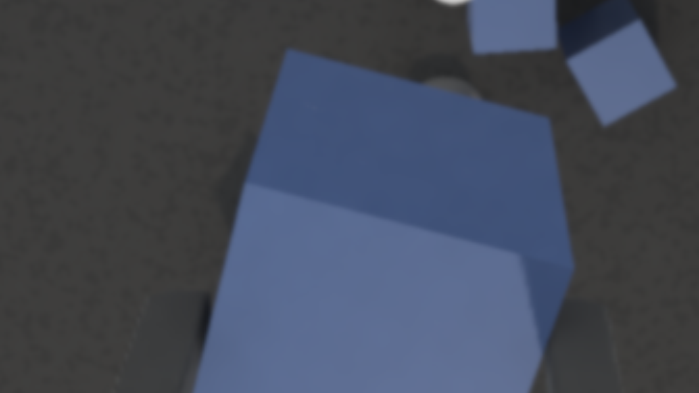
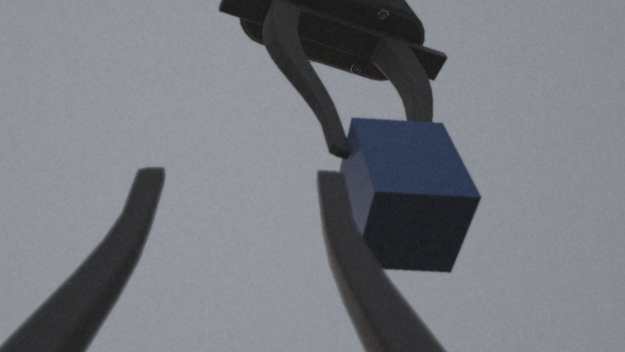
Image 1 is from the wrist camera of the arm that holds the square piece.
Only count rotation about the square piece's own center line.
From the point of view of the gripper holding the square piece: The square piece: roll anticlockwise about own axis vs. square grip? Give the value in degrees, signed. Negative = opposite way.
-15
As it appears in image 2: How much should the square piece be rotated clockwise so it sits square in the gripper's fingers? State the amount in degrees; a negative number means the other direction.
+15
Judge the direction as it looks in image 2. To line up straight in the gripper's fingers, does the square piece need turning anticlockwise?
No
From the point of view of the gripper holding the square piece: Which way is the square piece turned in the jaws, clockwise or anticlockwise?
Clockwise
